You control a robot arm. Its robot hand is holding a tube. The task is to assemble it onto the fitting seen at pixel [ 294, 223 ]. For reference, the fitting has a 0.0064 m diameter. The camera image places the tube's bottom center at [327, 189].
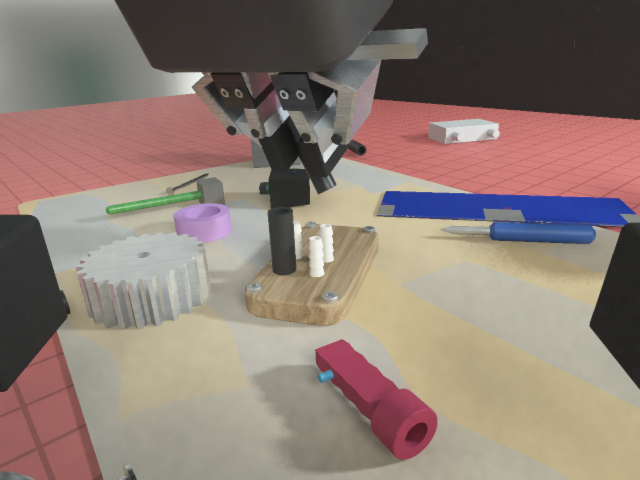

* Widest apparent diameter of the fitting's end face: 11 px
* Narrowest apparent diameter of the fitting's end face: 4 px
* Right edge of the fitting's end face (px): [299, 223]
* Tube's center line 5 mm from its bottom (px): [322, 180]
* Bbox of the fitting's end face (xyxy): [288, 221, 299, 225]
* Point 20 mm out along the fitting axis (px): [291, 179]
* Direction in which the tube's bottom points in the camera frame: [0.46, 0.89, 0.09]
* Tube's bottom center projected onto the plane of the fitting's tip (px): [328, 202]
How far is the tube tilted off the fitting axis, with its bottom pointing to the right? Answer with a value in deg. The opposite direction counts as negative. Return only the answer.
24.5
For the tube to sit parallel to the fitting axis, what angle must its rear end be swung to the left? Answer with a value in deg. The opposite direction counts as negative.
-24.5
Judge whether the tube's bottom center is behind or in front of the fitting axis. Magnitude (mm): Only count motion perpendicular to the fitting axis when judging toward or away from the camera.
27.6 mm behind
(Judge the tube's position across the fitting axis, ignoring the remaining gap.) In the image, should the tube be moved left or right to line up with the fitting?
Left
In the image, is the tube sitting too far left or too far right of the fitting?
Right
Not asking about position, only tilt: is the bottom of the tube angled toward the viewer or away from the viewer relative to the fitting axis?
Toward
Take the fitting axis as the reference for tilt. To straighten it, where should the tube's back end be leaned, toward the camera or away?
It should be leaned toward the camera.
